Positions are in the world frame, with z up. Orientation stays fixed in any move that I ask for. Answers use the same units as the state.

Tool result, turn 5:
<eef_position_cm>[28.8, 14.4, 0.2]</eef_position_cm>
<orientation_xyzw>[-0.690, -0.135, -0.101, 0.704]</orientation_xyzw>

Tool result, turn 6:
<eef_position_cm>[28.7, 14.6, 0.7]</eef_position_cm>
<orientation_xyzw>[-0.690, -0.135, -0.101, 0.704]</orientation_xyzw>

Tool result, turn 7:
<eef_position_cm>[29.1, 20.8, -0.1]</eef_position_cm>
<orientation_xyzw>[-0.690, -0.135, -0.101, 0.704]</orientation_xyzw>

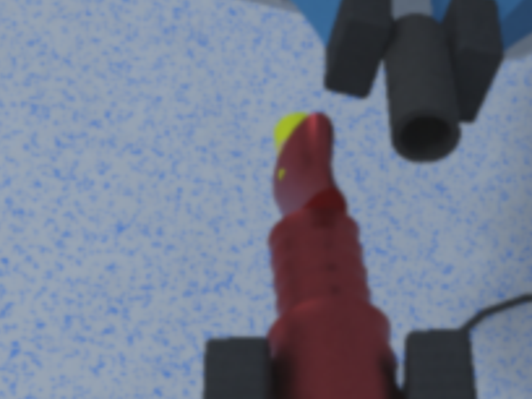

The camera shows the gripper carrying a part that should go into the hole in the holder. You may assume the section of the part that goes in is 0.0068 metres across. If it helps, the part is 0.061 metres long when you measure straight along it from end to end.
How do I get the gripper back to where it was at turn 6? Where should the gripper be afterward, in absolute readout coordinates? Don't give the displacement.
[28.7, 14.6, 0.7]
